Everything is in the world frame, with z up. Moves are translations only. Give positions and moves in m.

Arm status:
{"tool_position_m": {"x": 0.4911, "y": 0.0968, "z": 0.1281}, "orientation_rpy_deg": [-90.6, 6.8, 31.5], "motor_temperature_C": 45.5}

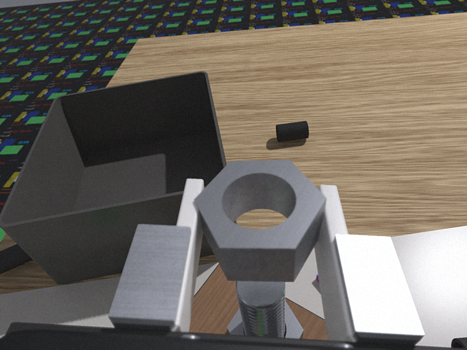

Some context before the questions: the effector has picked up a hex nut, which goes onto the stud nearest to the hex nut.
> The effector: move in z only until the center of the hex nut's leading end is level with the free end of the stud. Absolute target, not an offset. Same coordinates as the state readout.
{"x": 0.4911, "y": 0.0968, "z": 0.0879}
